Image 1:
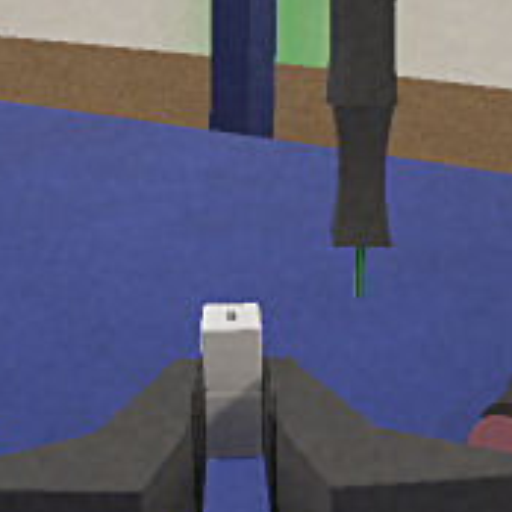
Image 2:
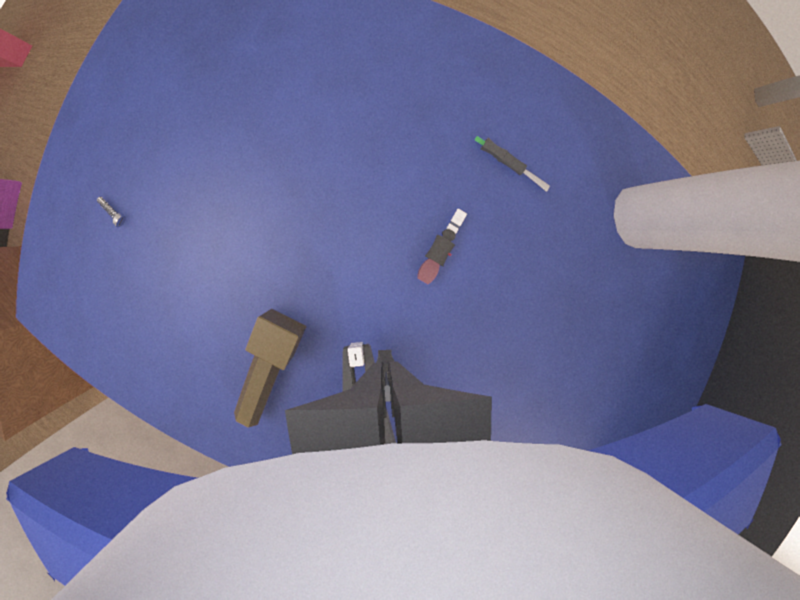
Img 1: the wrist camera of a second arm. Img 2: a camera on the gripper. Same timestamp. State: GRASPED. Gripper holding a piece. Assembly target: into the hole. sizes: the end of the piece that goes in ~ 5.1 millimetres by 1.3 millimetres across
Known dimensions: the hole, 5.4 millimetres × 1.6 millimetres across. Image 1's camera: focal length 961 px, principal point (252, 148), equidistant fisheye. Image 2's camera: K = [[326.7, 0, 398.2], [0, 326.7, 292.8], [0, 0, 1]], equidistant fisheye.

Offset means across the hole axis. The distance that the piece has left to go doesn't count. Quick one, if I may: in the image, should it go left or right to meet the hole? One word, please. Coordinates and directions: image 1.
left

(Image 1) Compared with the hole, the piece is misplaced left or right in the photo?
Right
